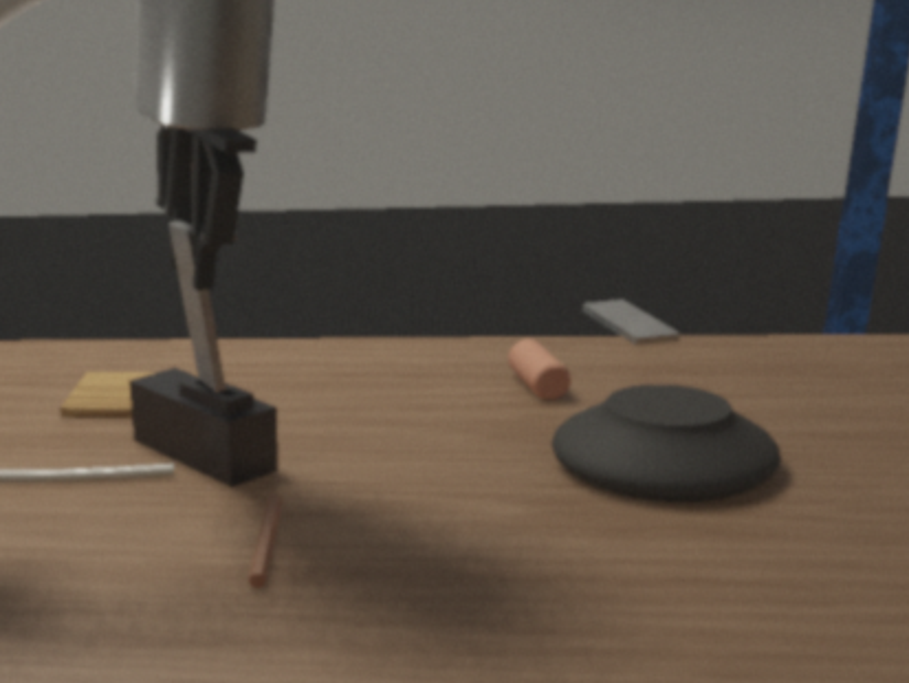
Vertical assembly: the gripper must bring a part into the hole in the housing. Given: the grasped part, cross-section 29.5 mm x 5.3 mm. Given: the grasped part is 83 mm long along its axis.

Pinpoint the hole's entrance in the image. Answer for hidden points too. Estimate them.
[215, 387]
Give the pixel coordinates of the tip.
[212, 383]
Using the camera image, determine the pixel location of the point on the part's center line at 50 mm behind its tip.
[194, 290]
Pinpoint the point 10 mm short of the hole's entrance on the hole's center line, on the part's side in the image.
[214, 369]
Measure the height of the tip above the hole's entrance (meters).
0.003 m
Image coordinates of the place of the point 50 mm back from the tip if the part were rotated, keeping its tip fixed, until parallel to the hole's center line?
[207, 289]
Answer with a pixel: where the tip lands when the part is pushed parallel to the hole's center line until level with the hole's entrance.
[212, 389]
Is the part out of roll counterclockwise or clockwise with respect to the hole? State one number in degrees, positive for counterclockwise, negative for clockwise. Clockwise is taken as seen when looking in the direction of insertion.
-17
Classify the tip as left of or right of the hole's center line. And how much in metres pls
Left, 0.002 m
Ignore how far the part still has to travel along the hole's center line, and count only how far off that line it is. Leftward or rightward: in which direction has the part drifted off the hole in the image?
Leftward
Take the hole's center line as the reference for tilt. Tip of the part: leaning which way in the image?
Right
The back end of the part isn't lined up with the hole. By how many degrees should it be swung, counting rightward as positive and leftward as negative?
+7°
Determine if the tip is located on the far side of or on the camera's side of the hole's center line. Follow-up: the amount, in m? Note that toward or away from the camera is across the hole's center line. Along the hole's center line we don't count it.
Can't tell exactly from this view: probably between 0.012 m to the camera's side and 0.002 m to the far side. I'd look again from closer, or from another side.
